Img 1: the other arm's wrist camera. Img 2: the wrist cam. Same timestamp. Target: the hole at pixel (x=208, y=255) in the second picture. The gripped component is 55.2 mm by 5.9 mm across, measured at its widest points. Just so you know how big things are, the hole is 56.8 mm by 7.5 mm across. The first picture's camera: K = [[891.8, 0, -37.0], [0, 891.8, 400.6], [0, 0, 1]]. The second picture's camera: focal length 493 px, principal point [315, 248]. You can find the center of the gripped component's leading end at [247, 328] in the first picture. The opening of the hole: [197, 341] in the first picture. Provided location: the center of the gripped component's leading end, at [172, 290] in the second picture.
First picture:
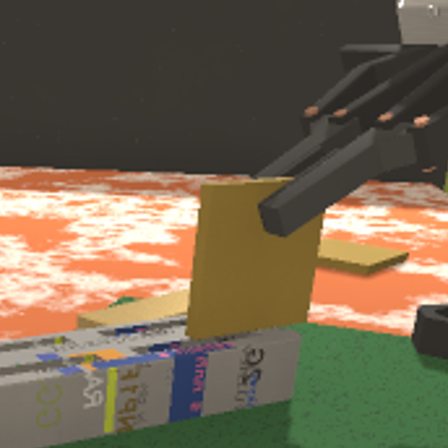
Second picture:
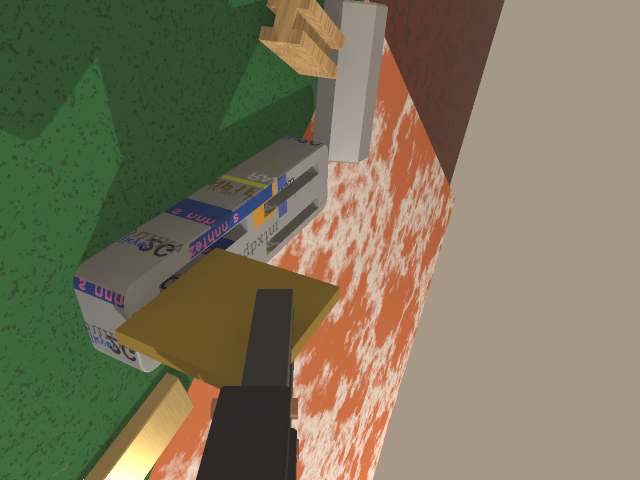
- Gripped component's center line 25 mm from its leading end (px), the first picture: [256, 265]
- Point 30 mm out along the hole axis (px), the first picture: [206, 263]
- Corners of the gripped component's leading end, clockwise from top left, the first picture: [184, 335], [296, 318], [307, 322], [195, 340]
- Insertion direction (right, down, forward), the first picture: [-0.01, 0.92, 0.38]
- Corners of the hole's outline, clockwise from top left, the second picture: [158, 285], [246, 217], [247, 231], [162, 301]
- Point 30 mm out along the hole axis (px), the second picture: [270, 275]
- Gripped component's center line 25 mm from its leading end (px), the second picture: [226, 310]
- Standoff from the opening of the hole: 1.8 mm
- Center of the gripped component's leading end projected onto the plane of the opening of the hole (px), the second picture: [168, 289]
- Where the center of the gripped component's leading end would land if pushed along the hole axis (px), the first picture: [246, 333]

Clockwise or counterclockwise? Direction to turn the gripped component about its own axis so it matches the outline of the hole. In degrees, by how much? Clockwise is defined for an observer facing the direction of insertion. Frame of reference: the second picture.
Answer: Clockwise, 1°

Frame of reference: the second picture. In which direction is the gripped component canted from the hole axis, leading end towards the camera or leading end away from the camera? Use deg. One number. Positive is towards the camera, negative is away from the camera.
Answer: 0

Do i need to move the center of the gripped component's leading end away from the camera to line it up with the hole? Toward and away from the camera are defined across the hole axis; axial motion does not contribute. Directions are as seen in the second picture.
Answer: Yes

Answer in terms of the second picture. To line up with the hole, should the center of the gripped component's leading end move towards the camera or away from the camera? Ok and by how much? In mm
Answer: Away, 16.8 mm

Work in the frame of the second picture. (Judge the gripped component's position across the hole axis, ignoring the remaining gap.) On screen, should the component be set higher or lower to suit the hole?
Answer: higher
